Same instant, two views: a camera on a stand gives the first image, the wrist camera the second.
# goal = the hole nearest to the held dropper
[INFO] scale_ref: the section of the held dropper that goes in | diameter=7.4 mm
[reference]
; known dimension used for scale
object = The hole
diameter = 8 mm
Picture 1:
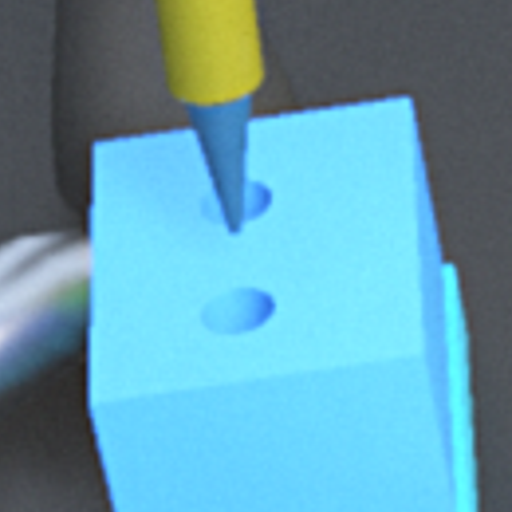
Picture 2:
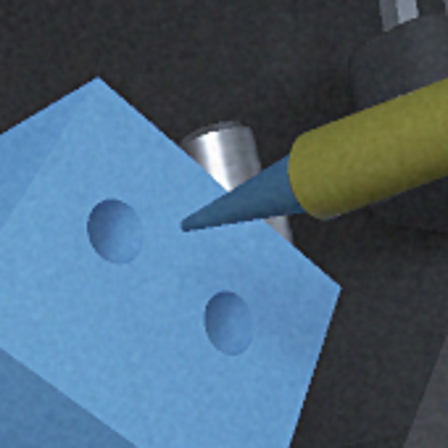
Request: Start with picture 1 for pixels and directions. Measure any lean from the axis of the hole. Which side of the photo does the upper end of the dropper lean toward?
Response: The right.
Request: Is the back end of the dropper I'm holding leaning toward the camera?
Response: No.
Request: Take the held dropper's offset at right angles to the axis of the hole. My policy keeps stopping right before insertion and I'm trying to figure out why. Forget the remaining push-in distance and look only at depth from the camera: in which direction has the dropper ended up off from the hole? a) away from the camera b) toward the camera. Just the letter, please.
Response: a
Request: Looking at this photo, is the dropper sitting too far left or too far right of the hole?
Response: It's sitting too far right.
